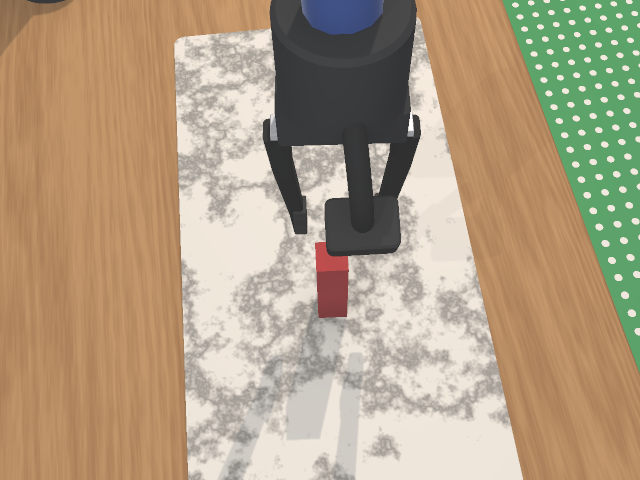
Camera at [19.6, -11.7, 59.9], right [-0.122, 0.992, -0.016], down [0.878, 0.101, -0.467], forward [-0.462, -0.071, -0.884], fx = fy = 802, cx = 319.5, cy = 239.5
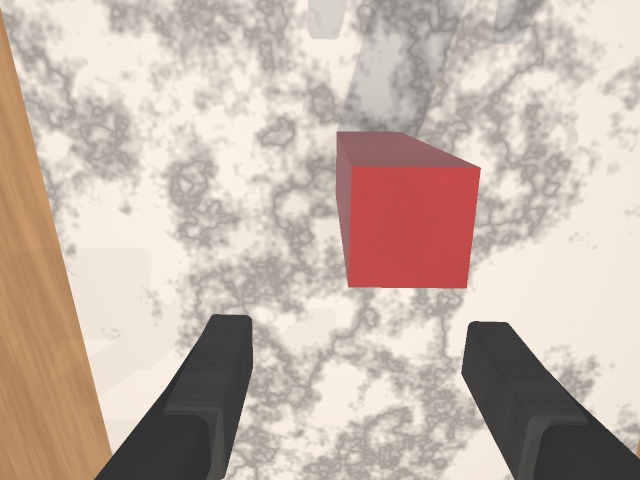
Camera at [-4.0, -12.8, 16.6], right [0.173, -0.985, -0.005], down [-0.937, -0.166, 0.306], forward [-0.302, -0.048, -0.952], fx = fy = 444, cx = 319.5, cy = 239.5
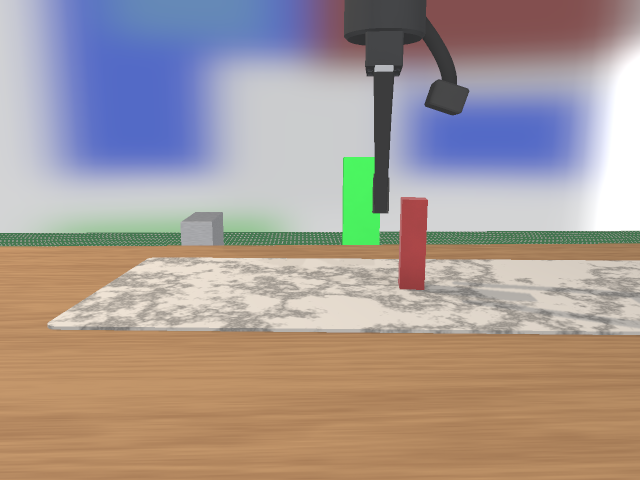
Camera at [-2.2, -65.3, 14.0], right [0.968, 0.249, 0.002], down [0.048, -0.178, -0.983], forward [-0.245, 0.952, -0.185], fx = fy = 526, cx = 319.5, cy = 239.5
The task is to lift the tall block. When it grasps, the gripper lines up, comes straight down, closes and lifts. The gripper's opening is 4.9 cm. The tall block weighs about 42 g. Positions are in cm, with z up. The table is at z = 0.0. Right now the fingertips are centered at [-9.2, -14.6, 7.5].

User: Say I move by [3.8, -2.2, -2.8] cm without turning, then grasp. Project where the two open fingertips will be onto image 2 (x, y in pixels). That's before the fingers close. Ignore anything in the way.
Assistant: [367, 179] and [549, 184]

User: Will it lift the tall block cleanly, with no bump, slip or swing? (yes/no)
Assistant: no
